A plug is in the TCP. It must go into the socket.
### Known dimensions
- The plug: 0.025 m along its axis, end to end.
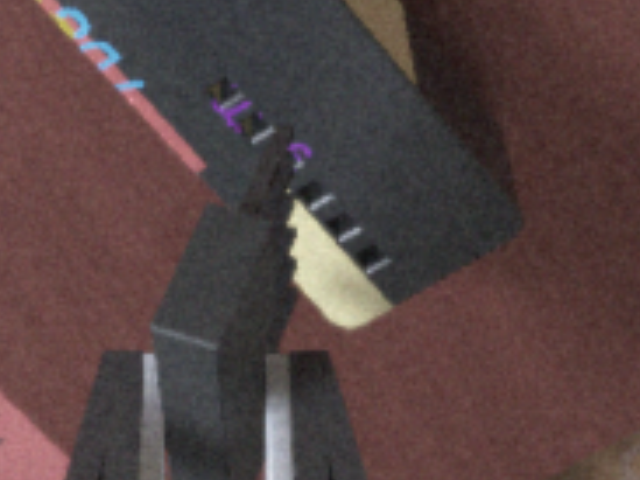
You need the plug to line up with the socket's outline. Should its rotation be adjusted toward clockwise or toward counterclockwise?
It should be adjusted toward counterclockwise.
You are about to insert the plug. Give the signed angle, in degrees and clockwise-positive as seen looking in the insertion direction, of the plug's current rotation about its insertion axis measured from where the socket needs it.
+37°
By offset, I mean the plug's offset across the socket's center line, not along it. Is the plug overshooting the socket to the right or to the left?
left
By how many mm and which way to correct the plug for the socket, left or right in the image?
1.2 mm right
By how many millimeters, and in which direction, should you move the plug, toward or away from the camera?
1.2 mm away from the camera
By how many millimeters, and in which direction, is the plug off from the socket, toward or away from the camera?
1.2 mm toward the camera
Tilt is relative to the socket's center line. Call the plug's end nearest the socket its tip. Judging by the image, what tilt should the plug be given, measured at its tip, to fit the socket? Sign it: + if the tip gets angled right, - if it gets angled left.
-22°
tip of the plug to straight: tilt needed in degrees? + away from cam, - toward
+15°
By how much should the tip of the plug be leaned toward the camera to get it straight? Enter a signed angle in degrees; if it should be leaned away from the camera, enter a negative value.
-15°
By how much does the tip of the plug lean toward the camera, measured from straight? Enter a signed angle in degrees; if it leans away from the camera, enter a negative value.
15°
